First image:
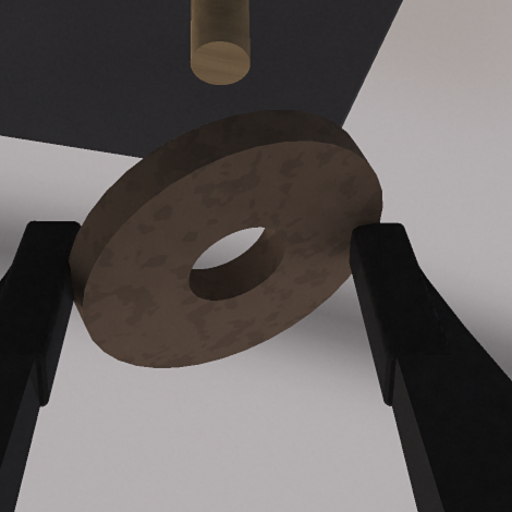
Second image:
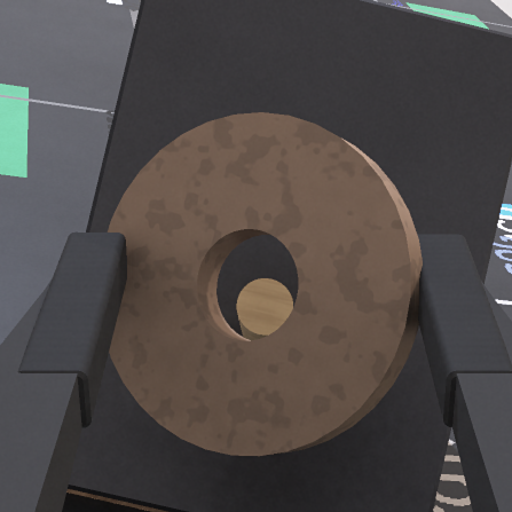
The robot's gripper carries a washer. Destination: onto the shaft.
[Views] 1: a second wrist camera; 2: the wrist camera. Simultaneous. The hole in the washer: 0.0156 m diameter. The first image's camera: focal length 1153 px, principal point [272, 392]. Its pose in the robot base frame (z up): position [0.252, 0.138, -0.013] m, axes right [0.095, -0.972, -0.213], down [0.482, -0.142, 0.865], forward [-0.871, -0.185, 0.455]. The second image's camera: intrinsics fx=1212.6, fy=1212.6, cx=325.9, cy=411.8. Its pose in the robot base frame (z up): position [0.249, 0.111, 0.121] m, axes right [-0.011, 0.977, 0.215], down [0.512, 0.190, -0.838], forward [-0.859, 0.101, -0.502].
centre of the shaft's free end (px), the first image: [220, 63]
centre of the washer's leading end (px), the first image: [220, 233]
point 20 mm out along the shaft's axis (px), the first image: [220, 158]
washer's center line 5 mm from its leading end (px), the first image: [233, 257]
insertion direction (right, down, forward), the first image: [-0.02, -0.88, 0.48]
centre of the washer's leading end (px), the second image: [265, 288]
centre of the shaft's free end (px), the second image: [265, 306]
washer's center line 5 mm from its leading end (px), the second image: [251, 285]
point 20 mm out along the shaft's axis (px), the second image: [264, 292]
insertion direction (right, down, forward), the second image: [-0.05, 0.03, 1.00]
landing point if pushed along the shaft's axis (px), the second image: [265, 315]
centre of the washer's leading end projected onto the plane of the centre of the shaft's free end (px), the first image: [219, 57]
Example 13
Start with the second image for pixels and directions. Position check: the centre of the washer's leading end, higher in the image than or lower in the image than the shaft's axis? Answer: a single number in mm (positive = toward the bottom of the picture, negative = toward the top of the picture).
+2
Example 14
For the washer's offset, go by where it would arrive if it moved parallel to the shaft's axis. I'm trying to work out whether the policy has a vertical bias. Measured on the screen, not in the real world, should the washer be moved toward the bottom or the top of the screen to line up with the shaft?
Top
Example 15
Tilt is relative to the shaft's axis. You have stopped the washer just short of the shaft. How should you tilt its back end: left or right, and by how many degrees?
Right, 24°
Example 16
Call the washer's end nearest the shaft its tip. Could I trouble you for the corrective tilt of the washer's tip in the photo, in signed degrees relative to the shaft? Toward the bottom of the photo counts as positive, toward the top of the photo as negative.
+2°
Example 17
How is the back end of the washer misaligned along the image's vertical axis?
Tilted down
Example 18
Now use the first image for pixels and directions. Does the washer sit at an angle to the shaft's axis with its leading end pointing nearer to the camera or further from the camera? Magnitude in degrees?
further, 2°
